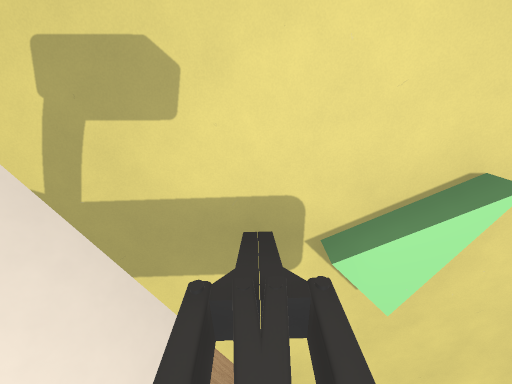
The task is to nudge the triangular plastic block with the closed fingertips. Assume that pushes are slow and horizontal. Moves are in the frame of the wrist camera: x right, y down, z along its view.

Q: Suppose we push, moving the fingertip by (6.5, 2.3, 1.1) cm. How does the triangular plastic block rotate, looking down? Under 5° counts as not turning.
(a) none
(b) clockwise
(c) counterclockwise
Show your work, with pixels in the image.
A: The push goes from (258, 248) to (377, 285).
In the image, it goes mostly right.
The center of mass is at (398, 249).
The push's line passes below the center of mass.
Pushing right, below the center of mass, turns it counterclockwise.
Answer: c

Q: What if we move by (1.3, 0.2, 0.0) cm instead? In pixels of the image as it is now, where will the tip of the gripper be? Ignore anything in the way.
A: (285, 252)

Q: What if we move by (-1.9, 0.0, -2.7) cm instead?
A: (205, 268)

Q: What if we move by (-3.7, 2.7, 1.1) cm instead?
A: (190, 292)

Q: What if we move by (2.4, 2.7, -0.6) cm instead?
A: (309, 308)
